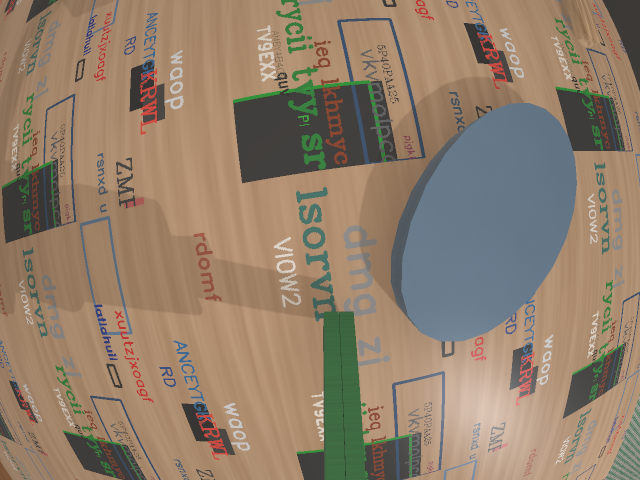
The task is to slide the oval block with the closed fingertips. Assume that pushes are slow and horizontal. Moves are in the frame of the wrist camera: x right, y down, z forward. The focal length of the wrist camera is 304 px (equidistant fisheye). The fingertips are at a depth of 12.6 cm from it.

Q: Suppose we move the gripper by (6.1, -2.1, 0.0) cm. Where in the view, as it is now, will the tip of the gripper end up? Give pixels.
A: (471, 268)

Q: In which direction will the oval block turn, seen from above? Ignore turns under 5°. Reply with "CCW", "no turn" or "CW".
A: CCW

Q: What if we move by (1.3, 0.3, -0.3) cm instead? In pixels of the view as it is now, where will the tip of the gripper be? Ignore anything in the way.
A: (368, 327)

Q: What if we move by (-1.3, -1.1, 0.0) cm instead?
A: (305, 295)

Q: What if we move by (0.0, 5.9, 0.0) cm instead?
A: (335, 433)

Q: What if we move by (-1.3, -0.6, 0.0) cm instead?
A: (308, 307)
